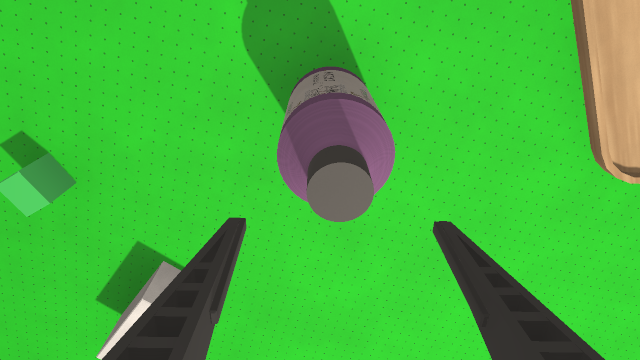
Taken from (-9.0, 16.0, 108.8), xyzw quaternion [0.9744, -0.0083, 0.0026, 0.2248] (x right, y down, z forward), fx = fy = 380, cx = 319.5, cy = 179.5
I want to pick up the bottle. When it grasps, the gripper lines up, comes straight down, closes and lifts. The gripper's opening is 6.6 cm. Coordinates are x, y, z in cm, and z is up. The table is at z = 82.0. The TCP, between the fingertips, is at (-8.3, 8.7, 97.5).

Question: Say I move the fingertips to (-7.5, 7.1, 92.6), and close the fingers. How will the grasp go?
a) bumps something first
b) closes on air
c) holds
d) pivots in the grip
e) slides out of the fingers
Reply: e

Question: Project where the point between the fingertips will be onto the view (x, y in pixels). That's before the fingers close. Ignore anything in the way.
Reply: (350, 196)

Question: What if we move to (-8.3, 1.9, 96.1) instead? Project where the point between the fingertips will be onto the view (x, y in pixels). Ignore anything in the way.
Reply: (337, 330)

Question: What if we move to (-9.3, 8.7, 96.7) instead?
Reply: (313, 213)
